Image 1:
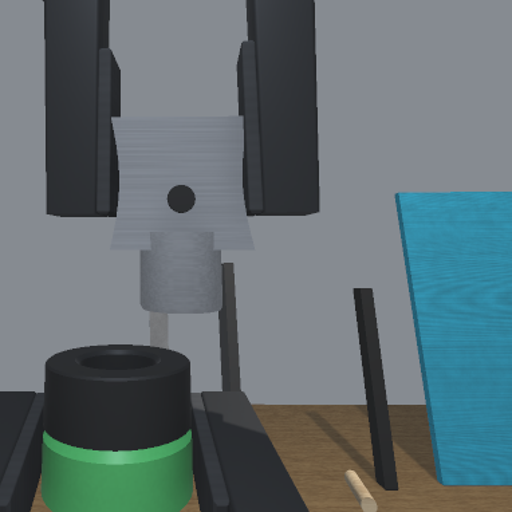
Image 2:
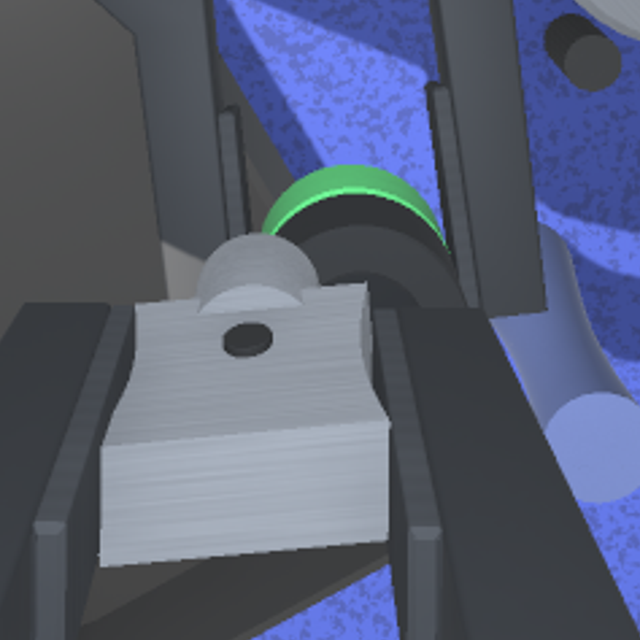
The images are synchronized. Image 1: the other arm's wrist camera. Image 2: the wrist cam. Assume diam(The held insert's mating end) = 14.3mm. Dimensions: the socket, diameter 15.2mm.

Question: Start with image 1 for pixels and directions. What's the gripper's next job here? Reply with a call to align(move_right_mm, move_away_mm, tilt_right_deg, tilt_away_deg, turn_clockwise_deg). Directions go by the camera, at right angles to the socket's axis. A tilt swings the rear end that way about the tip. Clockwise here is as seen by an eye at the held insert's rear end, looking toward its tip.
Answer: align(-11.7, 12.2, 0, 0, 0)

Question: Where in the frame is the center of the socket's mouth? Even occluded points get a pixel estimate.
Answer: (118, 358)

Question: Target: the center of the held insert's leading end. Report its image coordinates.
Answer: (181, 308)

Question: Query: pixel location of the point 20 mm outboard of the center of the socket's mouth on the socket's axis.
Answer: (118, 254)

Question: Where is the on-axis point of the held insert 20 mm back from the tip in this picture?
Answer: (179, 193)

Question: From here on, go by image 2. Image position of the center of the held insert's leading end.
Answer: (258, 292)

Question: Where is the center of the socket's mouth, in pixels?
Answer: (361, 337)

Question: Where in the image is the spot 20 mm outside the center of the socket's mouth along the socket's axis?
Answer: (375, 438)

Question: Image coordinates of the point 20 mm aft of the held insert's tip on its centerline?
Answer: (251, 396)

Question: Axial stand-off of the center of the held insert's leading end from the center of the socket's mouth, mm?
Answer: 11.1 mm

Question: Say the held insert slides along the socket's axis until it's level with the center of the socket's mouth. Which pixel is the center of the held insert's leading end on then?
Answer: (261, 249)

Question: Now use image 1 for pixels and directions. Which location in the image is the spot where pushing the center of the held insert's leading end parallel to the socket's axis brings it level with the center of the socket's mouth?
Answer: (182, 376)
